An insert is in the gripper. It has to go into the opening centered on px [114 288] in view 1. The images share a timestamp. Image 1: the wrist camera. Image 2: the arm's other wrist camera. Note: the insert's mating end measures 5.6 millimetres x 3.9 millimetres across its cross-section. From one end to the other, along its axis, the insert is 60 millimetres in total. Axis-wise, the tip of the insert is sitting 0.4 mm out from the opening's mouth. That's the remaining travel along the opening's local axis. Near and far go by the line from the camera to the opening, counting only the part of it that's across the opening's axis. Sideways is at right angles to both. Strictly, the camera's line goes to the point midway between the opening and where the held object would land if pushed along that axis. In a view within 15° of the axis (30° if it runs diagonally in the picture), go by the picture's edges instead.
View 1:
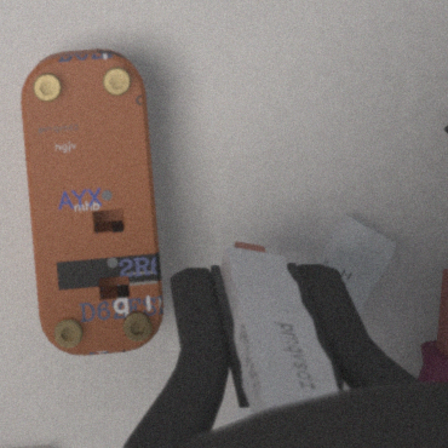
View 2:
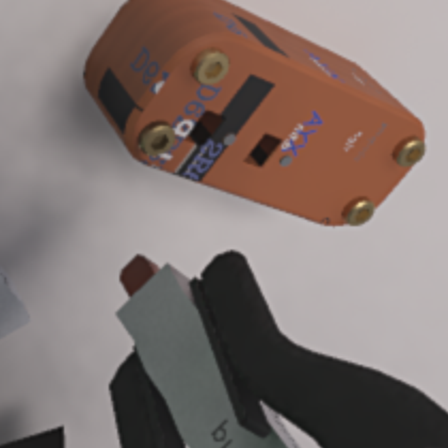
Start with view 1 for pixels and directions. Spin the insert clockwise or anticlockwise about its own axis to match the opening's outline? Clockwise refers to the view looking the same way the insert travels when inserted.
anticlockwise
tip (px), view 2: x=134, y=265
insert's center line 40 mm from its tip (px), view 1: x=283, y=364
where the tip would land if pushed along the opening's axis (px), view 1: x=246, y=249

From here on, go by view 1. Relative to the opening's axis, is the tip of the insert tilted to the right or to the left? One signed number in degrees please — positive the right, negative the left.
6

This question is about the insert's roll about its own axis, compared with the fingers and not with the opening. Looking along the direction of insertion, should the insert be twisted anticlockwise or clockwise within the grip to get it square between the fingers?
anticlockwise

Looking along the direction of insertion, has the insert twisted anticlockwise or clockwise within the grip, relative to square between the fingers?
clockwise
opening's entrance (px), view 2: x=204, y=129
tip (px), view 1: x=246, y=249

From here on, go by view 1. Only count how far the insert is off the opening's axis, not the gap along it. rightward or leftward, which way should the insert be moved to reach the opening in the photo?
leftward

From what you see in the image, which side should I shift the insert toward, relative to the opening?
The left
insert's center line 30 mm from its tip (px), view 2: x=222, y=411

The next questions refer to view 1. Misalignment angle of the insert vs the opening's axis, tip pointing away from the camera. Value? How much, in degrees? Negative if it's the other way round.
-5
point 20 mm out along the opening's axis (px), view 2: x=278, y=221
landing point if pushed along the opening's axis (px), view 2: x=133, y=263
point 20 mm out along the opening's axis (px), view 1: x=119, y=330
